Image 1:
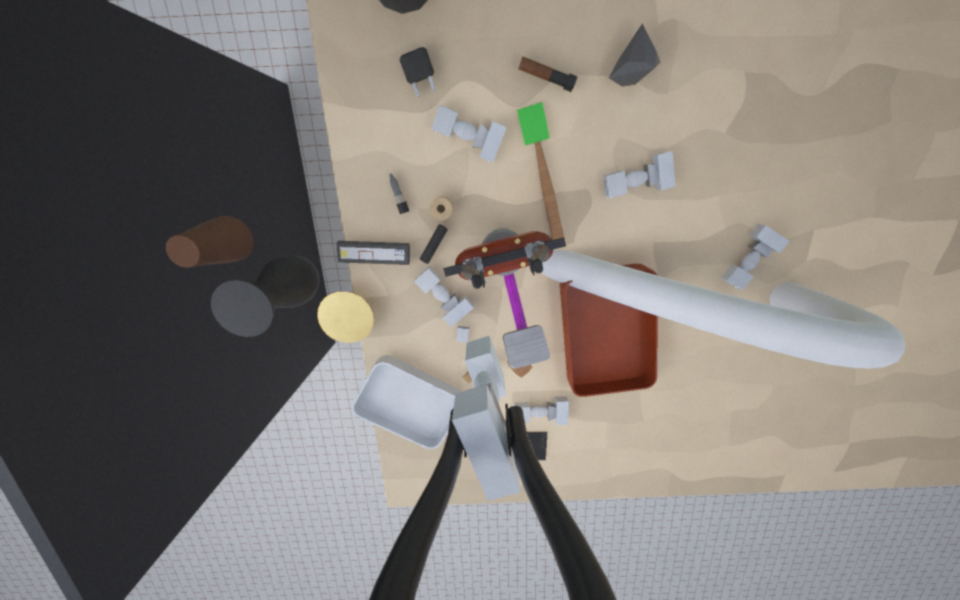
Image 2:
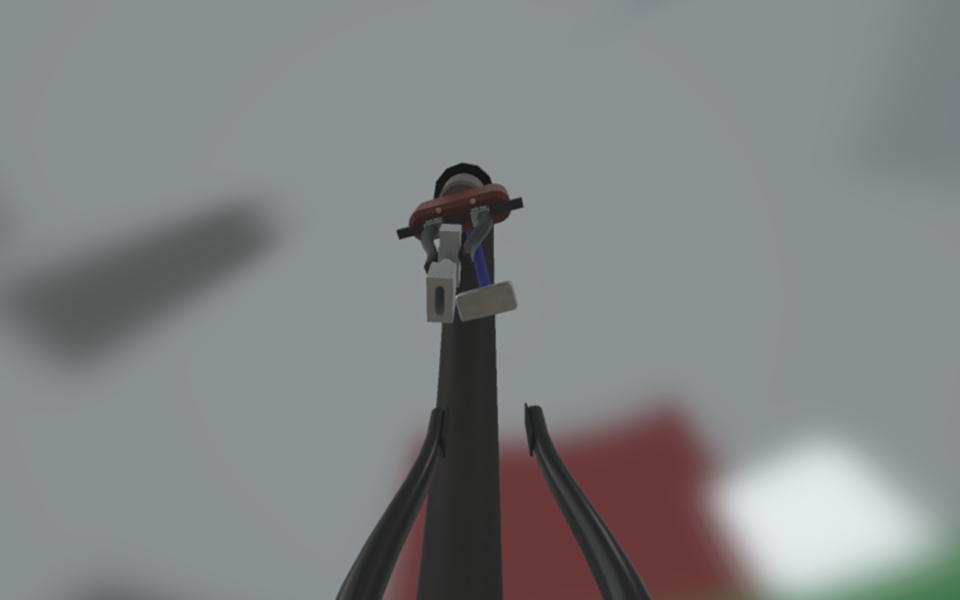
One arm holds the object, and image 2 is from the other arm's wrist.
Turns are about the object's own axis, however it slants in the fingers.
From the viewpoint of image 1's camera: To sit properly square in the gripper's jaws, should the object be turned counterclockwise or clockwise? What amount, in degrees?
clockwise, 17.6°
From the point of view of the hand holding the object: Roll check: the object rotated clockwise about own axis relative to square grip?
no
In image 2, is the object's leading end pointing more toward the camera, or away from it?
toward
